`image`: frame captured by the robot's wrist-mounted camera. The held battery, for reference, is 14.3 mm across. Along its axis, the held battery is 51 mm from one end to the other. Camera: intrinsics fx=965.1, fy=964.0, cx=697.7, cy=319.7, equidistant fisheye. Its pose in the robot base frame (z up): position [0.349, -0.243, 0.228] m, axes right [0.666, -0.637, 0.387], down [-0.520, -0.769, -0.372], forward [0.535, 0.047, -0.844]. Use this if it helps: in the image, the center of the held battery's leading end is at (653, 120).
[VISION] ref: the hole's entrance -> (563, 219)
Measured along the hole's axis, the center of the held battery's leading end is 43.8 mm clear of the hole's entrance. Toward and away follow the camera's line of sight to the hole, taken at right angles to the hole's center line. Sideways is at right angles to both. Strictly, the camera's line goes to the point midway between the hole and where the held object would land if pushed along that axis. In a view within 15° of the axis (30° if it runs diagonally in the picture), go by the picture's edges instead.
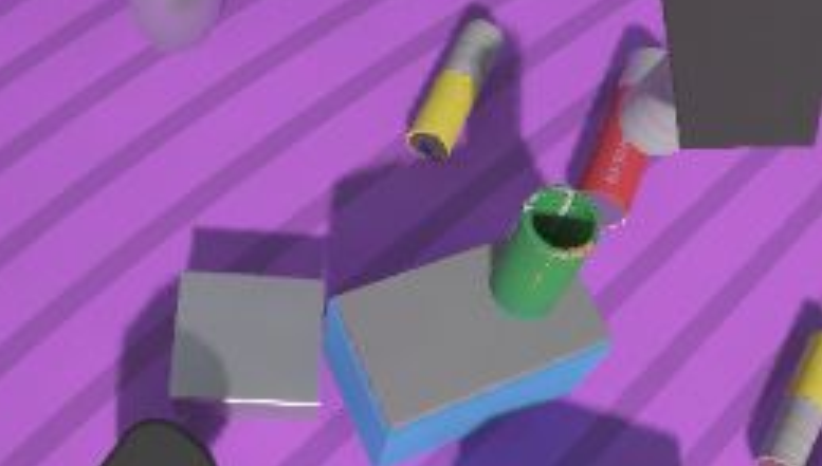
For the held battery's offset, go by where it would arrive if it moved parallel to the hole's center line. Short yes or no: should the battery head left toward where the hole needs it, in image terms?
Yes
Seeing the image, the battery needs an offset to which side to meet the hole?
The left
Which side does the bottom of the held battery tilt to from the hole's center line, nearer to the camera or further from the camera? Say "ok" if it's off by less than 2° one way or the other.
further
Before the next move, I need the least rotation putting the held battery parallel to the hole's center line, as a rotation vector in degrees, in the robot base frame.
[-11, 5, 0]
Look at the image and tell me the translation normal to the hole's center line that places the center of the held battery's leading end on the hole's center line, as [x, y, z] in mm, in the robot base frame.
[-3.0, 4.1, 0.0]
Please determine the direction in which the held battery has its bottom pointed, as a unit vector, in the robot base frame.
[0.09, 0.19, -0.98]
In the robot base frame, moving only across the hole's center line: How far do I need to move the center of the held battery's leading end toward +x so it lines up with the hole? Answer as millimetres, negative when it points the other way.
-3
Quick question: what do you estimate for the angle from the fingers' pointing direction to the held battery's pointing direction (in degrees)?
30°
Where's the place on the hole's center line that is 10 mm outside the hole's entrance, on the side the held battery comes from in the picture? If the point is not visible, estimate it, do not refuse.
(575, 198)
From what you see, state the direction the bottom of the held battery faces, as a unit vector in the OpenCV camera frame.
[-0.44, 0.18, 0.88]
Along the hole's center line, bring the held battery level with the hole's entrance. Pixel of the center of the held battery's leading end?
(584, 227)
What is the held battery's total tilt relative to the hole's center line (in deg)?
12°
